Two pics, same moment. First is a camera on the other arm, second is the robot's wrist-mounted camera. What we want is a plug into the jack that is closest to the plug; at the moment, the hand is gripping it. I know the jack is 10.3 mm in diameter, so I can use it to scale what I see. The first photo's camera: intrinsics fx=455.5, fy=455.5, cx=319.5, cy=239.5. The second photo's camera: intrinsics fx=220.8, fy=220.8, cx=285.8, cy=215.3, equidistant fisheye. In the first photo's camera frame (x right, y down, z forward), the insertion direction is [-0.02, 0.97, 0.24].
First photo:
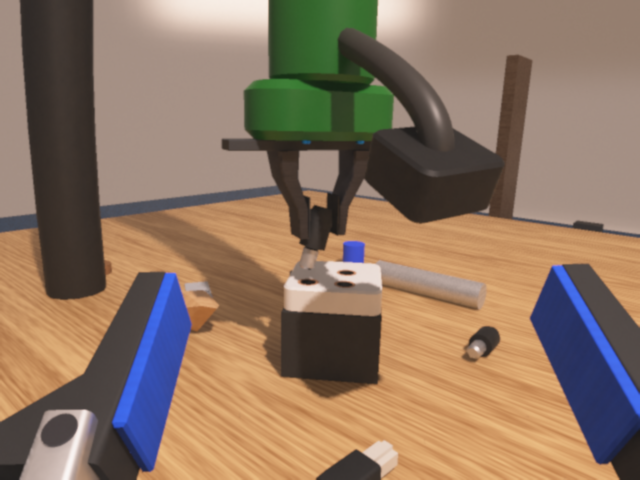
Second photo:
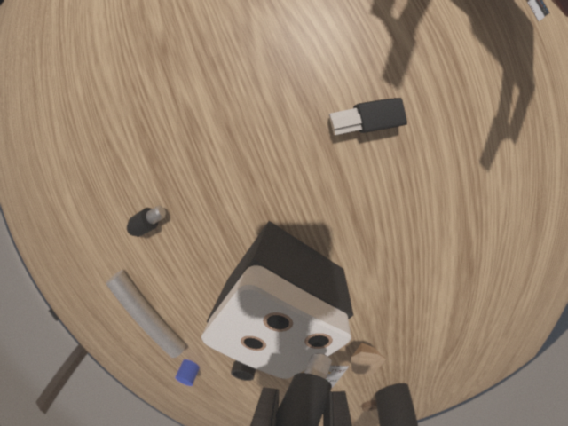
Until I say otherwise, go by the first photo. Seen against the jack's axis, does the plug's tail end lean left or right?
right
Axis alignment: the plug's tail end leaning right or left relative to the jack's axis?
right
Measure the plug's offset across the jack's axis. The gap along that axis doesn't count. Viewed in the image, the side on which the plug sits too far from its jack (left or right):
Left
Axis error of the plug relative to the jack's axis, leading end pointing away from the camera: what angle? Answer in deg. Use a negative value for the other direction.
-9
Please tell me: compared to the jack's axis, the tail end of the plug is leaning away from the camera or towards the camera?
away
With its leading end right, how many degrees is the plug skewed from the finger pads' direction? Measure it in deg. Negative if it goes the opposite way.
-17
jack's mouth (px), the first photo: (308, 282)
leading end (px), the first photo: (305, 268)
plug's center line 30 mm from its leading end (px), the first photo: (318, 222)
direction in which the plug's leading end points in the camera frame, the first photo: [-0.26, 0.96, 0.08]
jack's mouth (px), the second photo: (318, 341)
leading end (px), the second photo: (321, 357)
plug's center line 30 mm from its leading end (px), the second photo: (299, 414)
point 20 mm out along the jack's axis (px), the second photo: (318, 376)
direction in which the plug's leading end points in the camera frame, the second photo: [0.37, -0.36, 0.85]
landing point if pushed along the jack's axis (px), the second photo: (321, 341)
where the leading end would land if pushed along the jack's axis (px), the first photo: (305, 282)
